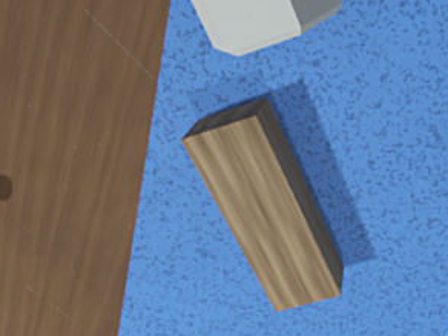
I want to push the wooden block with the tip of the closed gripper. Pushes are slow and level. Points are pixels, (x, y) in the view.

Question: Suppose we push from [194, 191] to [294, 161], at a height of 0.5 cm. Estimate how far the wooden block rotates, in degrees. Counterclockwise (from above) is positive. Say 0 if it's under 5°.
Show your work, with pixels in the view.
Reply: In the view, it goes mostly right.
The center of mass is at [271, 210]. Projected to the push's height, it's at [274, 203].
The push's line passes above the center of mass.
Pushing right, above the center of mass, turns it clockwise.
Answer: -43
